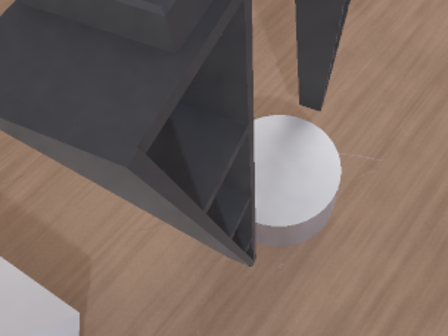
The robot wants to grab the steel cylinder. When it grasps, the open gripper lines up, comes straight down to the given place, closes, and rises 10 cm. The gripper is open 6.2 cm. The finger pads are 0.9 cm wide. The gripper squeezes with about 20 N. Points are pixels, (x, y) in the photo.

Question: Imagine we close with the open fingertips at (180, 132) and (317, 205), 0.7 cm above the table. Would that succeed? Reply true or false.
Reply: false
